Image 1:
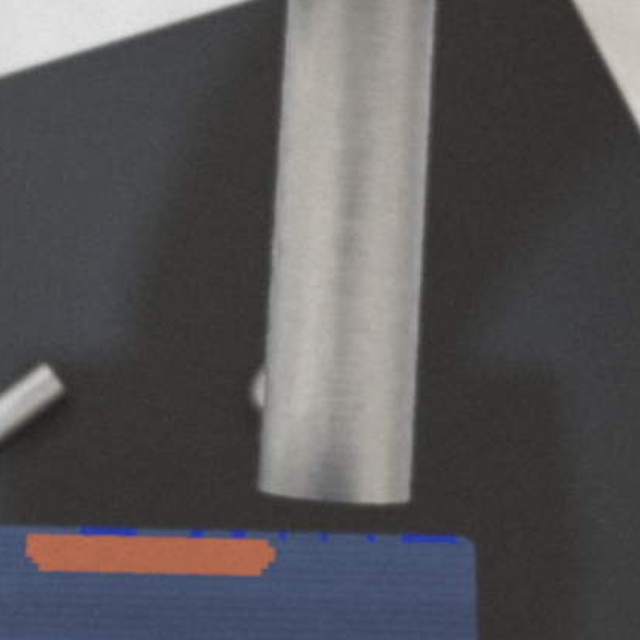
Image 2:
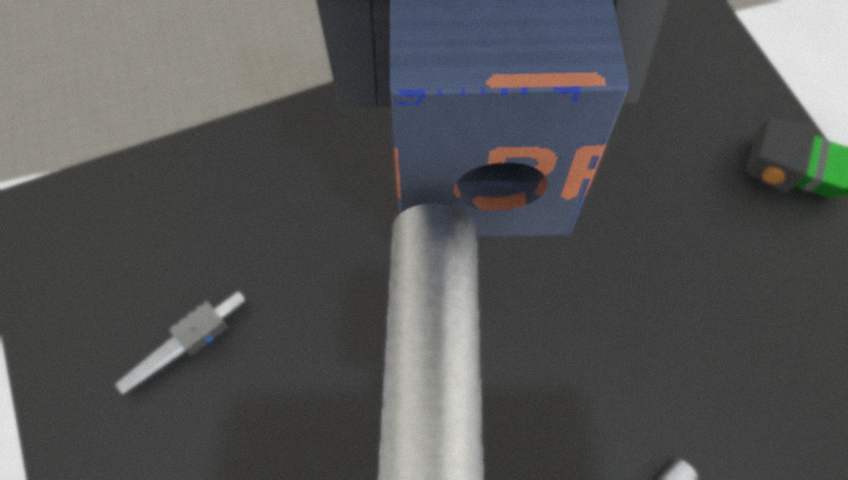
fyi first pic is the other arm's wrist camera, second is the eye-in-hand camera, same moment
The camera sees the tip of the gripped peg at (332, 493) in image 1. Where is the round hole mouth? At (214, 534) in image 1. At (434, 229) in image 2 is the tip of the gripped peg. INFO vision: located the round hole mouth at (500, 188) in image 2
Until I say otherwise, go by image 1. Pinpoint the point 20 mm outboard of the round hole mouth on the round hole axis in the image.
(222, 243)

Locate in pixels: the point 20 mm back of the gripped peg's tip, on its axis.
(348, 216)

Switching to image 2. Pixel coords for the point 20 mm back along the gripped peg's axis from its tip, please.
(432, 372)

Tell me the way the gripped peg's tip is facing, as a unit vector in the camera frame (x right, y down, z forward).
[0.02, -0.81, 0.58]

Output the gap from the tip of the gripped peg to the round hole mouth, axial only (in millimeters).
3

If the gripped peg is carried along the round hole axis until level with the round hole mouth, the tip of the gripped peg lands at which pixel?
(433, 208)

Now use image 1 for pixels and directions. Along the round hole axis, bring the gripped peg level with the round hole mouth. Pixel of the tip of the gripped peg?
(332, 538)

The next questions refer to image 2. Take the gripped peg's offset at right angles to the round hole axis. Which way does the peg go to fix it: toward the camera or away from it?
Toward the camera, 4 mm.

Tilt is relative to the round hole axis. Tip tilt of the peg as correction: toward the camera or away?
As correction, the tip should be tilted 9° toward the camera.

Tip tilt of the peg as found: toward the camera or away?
As found, the tip is tilted 9° away from the camera.

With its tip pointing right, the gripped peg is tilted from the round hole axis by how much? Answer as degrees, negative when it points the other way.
2

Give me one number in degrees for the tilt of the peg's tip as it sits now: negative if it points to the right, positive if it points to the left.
-2°
